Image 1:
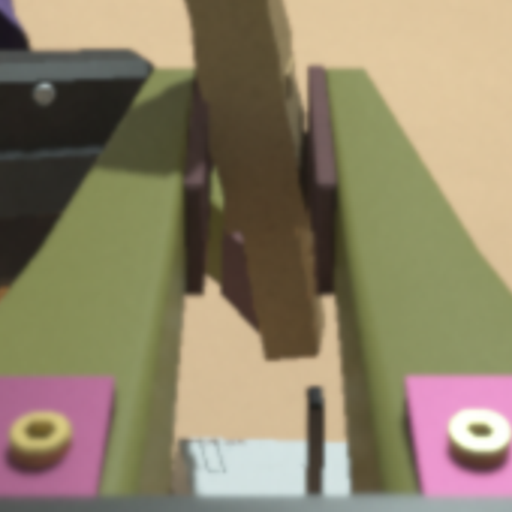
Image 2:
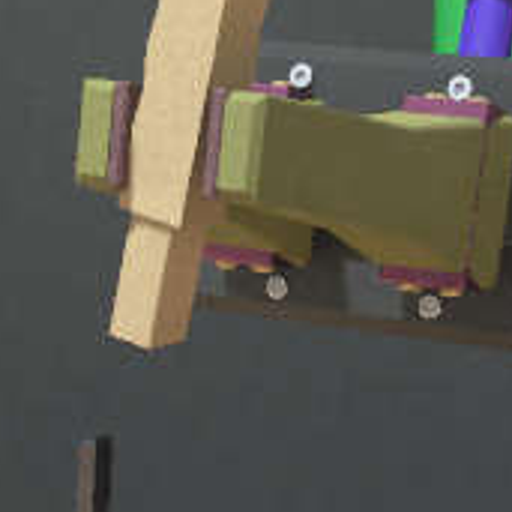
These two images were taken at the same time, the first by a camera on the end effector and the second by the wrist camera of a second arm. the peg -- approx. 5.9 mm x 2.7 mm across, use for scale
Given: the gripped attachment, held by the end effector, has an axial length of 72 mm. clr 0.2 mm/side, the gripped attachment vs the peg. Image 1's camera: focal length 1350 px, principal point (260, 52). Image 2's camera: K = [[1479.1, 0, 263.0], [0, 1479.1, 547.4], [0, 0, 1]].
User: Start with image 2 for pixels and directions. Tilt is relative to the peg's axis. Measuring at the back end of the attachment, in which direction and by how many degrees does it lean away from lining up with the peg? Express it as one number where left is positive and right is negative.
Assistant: -8°

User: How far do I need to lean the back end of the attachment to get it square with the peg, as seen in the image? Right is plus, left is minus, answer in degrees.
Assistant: -8°

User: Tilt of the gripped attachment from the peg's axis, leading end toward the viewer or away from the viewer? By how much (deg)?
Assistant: 6° away

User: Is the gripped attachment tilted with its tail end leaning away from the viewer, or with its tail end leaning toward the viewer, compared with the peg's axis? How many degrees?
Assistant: 6° toward

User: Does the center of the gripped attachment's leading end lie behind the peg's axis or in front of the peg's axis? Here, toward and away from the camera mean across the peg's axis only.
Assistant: Behind

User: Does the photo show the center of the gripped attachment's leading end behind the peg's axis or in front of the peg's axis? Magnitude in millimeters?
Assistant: 7.4 mm behind
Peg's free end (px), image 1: (315, 394)
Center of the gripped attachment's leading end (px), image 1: (296, 341)
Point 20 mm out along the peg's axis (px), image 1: (317, 272)
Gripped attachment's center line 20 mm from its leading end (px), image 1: (272, 208)
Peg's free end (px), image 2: (96, 436)
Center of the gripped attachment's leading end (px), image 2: (147, 338)
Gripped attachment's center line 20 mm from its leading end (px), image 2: (172, 211)
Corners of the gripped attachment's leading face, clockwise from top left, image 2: (107, 335), (146, 326), (186, 341), (148, 350)
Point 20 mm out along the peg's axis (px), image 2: (101, 305)
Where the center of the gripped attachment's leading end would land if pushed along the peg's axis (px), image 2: (142, 427)
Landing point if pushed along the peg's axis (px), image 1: (295, 430)
